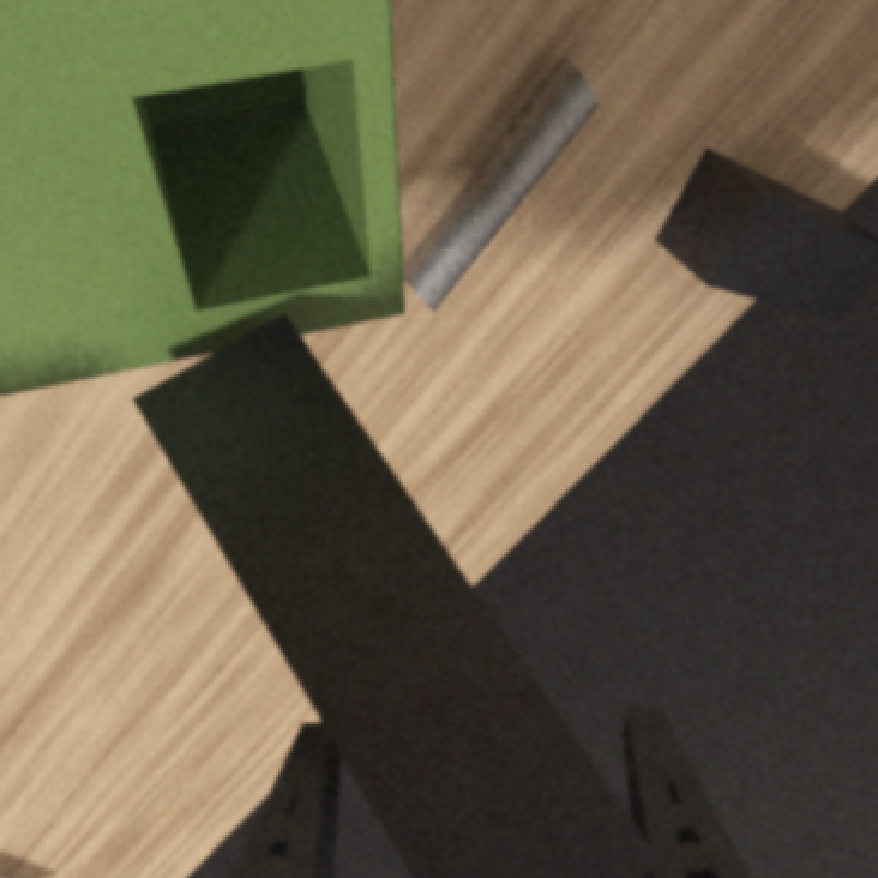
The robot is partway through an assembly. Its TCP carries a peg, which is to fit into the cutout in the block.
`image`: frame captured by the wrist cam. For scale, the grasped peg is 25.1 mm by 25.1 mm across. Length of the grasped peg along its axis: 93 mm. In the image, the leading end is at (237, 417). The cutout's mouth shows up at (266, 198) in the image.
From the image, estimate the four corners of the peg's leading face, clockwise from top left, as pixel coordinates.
(131, 398), (285, 312), (324, 432), (198, 504)
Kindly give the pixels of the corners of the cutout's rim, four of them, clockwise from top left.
(131, 97), (353, 59), (370, 276), (196, 311)
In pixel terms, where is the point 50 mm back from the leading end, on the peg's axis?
(394, 666)
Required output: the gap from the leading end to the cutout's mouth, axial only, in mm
5.8 mm
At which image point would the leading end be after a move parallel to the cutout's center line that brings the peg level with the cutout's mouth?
(231, 391)
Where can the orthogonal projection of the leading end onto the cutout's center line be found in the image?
(275, 226)
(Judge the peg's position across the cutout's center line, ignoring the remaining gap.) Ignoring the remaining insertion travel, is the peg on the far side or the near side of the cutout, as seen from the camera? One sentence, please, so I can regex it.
It is on the far side.
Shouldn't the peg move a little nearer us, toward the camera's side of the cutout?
Yes
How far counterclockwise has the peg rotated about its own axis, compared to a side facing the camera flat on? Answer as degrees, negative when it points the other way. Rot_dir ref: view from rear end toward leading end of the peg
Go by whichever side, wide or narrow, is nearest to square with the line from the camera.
-5
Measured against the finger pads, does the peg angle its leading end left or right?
Left
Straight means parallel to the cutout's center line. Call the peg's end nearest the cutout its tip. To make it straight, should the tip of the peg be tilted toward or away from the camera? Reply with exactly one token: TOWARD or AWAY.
AWAY
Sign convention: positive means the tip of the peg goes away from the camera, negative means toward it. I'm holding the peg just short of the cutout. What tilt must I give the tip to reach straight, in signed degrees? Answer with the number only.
5
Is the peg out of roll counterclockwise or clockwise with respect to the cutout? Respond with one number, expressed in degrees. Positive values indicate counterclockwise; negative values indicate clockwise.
8
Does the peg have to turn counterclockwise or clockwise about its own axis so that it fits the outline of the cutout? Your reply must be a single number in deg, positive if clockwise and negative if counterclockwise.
8
